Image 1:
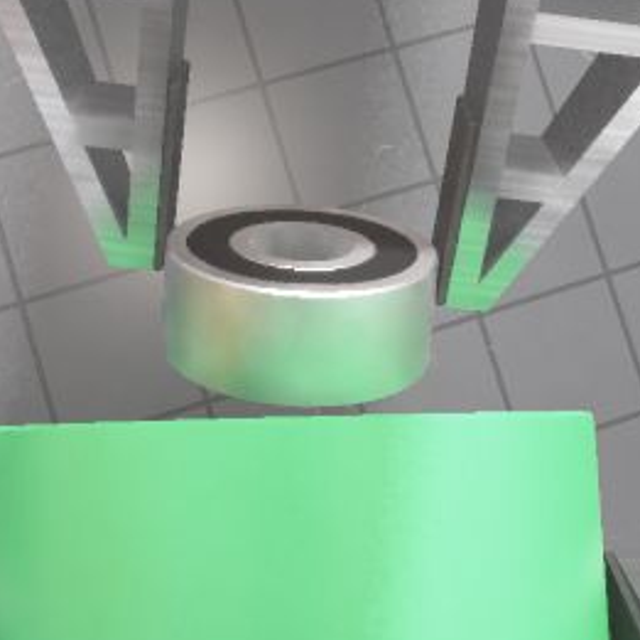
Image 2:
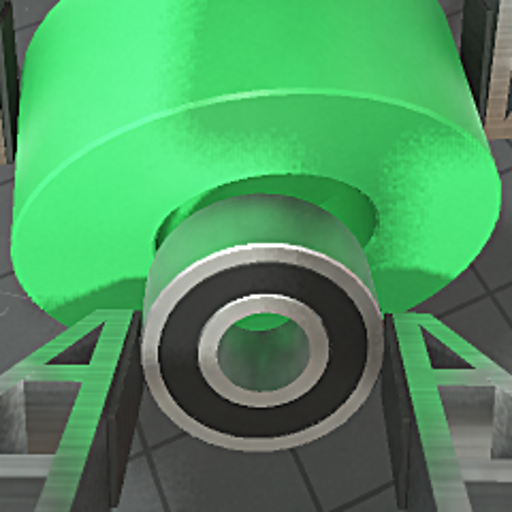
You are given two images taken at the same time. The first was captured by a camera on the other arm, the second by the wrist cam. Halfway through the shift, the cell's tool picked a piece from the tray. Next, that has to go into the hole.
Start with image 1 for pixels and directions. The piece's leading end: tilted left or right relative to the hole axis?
left
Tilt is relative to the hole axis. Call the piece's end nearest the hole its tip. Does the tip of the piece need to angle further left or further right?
Further right
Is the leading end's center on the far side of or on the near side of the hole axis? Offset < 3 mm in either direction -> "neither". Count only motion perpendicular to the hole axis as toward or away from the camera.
neither
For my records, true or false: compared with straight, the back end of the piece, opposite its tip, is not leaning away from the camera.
True
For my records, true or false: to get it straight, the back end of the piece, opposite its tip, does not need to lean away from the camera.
False
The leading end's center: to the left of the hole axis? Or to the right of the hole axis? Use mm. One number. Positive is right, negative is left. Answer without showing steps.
2
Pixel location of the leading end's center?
(296, 346)
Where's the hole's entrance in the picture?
(279, 420)
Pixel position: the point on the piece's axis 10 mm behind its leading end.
(301, 257)
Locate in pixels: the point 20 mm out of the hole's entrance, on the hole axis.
(275, 234)
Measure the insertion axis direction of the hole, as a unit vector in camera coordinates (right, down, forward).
[0.03, 0.98, -0.19]
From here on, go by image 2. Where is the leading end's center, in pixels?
(259, 294)
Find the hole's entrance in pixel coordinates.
(267, 240)
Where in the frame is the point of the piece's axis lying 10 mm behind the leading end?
(263, 344)
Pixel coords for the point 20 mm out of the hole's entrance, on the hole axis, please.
(288, 388)
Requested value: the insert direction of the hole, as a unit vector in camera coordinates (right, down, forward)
[-0.14, -0.71, 0.69]
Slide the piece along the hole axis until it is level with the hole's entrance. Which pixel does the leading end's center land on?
(252, 240)
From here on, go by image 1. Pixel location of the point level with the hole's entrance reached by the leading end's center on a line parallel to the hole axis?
(297, 420)
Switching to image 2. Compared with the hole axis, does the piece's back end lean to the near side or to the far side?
near side
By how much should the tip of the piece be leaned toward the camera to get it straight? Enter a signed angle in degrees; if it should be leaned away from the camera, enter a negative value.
28.0°
